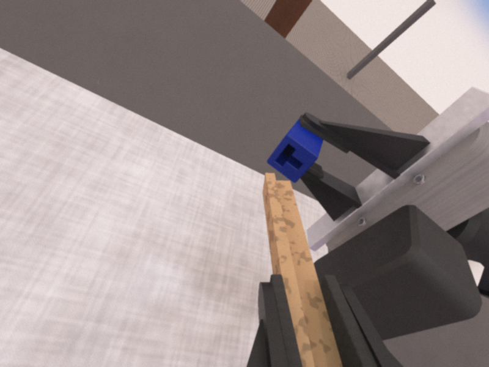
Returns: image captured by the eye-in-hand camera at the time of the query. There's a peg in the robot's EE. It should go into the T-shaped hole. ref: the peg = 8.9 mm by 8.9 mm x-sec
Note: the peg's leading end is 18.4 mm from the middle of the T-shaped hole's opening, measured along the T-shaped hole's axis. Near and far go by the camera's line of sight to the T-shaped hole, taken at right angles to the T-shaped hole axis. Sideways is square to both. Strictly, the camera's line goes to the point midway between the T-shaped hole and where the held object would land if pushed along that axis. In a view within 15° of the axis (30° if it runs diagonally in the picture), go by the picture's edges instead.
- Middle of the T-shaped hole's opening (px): (290, 160)
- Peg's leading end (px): (276, 182)
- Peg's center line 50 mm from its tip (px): (313, 358)
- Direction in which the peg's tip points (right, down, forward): [-0.02, -0.64, 0.77]
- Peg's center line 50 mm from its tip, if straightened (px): (202, 311)
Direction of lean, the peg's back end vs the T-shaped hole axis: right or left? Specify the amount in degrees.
Right, 25°
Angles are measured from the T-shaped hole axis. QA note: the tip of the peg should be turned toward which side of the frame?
Right
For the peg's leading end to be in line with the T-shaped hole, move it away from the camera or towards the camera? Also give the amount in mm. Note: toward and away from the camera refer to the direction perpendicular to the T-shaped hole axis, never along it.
Towards, 2 mm
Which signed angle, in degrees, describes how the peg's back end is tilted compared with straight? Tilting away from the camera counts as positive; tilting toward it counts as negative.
+2°
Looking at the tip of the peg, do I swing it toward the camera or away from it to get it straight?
Away
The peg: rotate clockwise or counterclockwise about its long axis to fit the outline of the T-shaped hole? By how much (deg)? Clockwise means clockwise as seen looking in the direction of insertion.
Clockwise, 26°
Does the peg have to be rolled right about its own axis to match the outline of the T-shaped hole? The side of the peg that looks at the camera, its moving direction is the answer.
Yes
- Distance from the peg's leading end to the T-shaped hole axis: 2 mm
